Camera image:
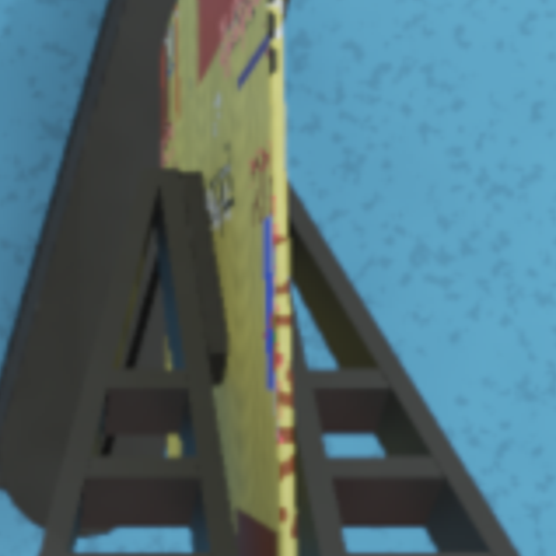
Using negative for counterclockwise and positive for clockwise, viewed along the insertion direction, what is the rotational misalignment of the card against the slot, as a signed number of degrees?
-16.5°
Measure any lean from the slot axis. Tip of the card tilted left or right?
Right
